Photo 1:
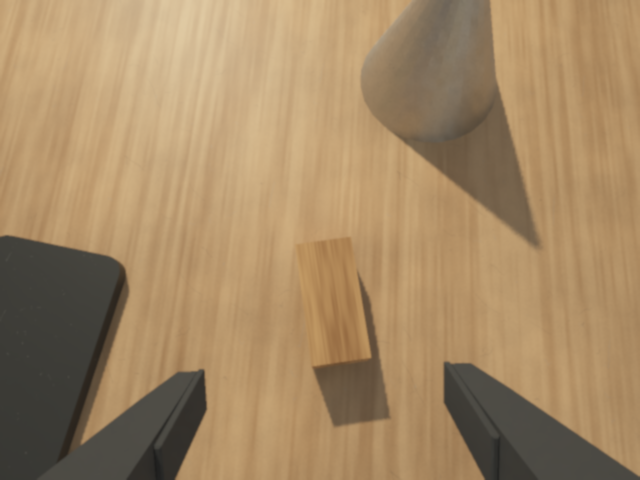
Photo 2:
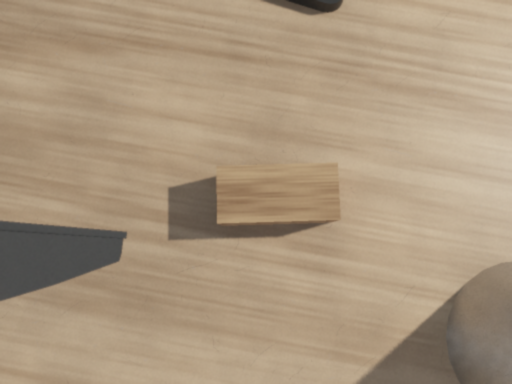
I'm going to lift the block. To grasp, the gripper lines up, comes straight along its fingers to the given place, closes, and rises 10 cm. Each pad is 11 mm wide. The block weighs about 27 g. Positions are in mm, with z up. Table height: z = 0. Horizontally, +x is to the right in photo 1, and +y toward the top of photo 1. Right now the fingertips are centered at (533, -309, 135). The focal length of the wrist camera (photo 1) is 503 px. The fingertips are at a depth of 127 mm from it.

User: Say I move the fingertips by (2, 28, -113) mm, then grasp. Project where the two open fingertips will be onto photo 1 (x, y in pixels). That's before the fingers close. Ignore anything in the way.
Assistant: (266, 330) and (389, 326)

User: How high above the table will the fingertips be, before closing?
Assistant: 22 mm

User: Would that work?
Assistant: Yes.

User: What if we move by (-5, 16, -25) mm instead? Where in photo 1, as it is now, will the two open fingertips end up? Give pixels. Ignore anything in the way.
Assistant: (211, 335) and (404, 329)

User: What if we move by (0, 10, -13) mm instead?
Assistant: (218, 353) and (430, 347)

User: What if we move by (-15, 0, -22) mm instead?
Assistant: (170, 389) and (374, 383)

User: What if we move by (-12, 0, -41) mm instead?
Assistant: (196, 389) and (378, 383)
